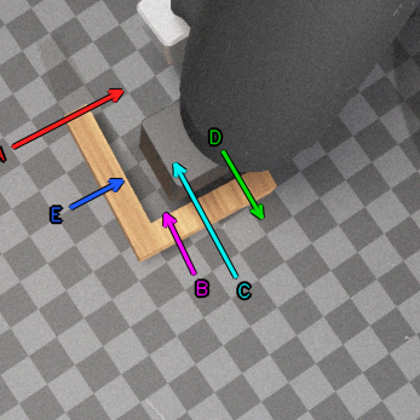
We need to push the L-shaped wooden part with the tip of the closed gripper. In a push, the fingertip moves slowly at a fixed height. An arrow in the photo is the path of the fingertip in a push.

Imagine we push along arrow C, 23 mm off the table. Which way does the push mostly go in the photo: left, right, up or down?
up

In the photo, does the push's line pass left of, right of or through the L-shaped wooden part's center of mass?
Right of it

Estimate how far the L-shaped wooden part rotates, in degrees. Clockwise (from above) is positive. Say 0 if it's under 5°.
-21
